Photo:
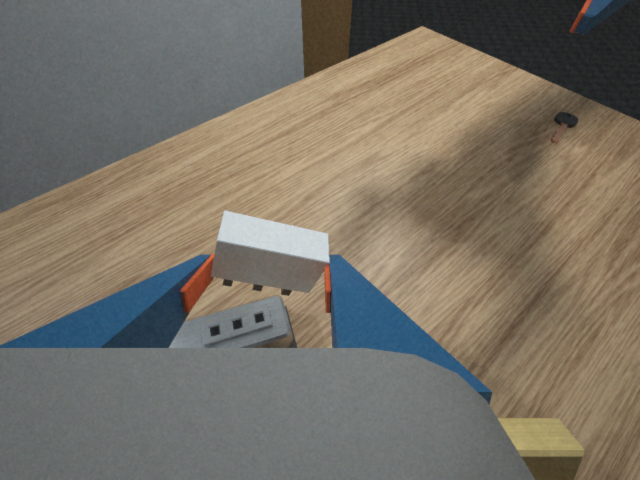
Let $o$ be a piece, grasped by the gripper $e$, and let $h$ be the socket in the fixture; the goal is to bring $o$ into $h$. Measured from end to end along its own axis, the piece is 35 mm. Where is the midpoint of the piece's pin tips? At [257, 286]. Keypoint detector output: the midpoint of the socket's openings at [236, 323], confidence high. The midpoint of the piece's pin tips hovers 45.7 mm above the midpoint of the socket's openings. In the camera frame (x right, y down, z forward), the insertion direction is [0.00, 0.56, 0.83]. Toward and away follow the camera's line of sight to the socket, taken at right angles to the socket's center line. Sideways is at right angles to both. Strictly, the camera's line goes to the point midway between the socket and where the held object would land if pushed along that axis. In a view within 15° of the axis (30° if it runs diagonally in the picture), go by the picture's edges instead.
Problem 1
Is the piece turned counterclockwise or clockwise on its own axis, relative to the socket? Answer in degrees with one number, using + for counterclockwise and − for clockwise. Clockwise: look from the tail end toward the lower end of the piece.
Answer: -17
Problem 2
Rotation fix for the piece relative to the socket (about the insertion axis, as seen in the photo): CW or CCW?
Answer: CCW
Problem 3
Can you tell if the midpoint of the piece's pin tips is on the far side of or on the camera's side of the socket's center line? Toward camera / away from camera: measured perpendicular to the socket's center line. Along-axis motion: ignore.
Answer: Camera's side
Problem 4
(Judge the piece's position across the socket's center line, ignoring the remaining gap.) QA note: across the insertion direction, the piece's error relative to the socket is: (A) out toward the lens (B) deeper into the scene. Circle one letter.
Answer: A
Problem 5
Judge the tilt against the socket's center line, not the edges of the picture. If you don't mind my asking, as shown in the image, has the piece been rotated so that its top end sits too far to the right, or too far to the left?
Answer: Its top end sits 20° too far to the right.
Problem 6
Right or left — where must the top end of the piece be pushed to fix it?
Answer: It must be pushed to the left.
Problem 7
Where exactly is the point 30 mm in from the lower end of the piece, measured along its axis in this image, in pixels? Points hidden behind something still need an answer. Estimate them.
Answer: [274, 245]
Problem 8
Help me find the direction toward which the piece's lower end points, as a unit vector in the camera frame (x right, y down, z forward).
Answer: [-0.34, 0.59, 0.73]
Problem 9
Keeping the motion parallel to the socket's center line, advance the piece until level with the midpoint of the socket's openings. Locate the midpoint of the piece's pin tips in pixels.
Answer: [271, 323]
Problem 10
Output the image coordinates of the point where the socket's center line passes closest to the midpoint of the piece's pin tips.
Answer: [212, 286]
